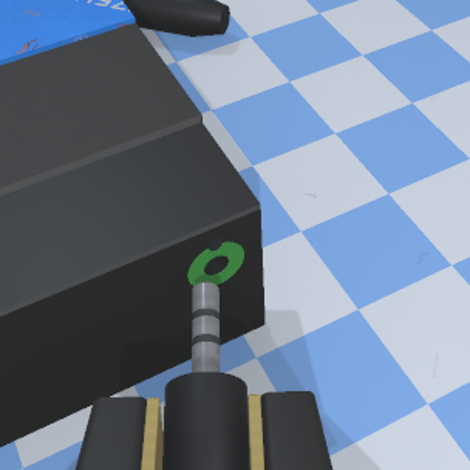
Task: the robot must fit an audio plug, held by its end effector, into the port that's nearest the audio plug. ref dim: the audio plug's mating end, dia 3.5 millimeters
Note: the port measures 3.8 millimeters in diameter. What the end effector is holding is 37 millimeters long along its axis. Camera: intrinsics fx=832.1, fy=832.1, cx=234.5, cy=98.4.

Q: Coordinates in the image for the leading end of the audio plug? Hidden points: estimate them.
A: (205, 286)
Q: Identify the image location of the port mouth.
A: (216, 265)
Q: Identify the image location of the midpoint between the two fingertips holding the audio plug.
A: (206, 444)
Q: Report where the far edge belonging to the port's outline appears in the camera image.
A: (220, 272)
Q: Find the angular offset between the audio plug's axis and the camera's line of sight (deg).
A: 60 deg
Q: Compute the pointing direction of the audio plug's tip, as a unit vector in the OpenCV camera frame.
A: [-0.03, -0.74, 0.67]
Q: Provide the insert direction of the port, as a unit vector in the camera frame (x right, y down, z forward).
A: [-0.45, -0.57, 0.69]
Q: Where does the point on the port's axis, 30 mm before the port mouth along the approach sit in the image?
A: (331, 453)
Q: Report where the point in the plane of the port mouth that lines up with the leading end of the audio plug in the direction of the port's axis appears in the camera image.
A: (194, 266)
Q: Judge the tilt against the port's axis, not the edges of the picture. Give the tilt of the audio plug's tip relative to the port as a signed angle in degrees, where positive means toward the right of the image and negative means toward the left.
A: +26°
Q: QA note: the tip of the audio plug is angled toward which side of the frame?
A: Right
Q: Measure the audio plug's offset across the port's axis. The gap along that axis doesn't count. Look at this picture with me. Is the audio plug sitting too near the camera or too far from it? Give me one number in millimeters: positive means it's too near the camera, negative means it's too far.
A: +2.5 mm
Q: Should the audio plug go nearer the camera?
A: No
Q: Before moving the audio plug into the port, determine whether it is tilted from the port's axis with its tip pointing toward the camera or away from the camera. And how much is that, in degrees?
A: 0 deg
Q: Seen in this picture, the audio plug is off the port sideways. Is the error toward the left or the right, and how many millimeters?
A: Toward the left, 2.6 mm
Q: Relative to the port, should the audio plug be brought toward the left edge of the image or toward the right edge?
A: It should be brought toward the right edge.
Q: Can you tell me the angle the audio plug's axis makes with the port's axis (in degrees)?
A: 26 deg
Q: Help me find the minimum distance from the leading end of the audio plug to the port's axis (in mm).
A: 3.7 mm
